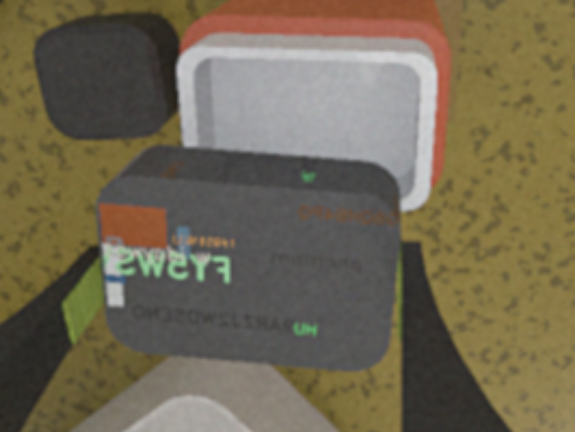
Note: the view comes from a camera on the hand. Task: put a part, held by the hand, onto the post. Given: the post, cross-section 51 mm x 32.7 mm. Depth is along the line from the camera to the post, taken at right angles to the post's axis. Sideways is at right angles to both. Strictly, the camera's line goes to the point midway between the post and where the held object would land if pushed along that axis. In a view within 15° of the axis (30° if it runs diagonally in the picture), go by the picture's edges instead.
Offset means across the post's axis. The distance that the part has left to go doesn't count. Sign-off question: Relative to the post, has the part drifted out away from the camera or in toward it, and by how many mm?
Out away from the camera, 25.6 mm
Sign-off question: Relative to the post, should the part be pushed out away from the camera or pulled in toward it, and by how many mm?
In toward the camera, 25.6 mm
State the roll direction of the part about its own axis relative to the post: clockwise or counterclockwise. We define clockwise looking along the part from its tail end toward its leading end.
clockwise
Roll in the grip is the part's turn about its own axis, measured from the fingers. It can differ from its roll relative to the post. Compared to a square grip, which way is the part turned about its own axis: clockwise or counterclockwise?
clockwise
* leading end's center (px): (263, 237)
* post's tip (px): (306, 131)
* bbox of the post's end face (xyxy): [175, 46, 438, 211]
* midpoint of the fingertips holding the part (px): (256, 257)
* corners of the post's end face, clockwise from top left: (175, 46), (438, 53), (428, 211), (188, 201)
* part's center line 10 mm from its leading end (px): (255, 258)
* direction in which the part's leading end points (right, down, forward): [0.06, -0.42, 0.90]
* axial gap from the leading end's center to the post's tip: 0.8 mm
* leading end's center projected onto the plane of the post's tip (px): (264, 236)
